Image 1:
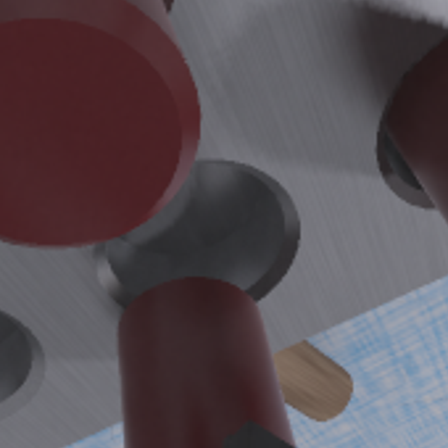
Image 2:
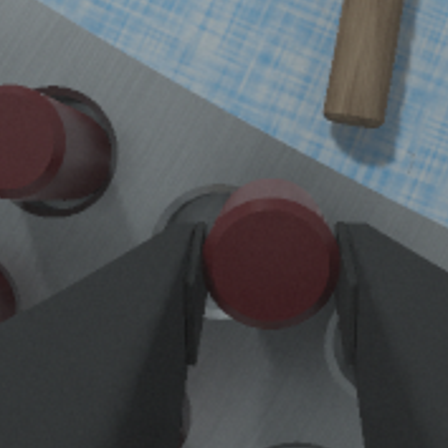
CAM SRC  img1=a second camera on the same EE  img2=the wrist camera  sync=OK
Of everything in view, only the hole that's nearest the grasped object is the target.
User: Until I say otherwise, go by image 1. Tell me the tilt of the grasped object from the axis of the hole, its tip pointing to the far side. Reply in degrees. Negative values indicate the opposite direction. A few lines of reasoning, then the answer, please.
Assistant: If it were straight, the grasped object would be seen about 46° from end-on
It's seen about 43° from end-on
Its tail end leans 46 - 43 = 3° to the near side, so its tip points to the far side
=> 3

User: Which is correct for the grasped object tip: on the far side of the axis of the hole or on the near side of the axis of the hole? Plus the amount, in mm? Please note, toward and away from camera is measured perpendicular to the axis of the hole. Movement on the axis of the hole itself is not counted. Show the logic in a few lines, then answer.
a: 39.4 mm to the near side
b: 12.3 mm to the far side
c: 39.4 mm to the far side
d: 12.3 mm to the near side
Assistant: Tip at (189, 325), hole at (200, 250)
Gap along the axis ≈ 3.2 mm
Pushed straight in, it lands at (186, 312)
Its miss has a component of 56.0 px to the far side
Scale that way ≈ 4.56 px/mm
Offset = 56.0 / 4.56 = 12.3 mm
=> b

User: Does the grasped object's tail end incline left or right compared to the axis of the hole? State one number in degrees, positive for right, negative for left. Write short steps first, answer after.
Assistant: Tip at (189, 325)
20 mm back along its center line: (205, 417)
If it were straight, that would be at (216, 419)
The difference has a component of 9.7 px left
At about 6.8 px/mm, that's 9.7 / 6.8 = 1.4 mm
Its tail end leans asin(1.4 / 20) = 4° that way, so its tip points right
=> -4
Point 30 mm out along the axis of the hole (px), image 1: (247, 395)
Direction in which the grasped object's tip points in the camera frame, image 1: [-0.20, -0.71, 0.67]
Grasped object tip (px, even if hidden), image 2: (270, 228)
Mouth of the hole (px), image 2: (219, 251)
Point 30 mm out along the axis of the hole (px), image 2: (208, 260)
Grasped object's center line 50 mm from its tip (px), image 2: (270, 264)
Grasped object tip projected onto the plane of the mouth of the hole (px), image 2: (271, 227)

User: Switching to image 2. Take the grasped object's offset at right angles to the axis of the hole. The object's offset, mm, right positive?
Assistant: 11.9 mm

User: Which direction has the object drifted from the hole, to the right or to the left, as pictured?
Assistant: It has drifted to the right.
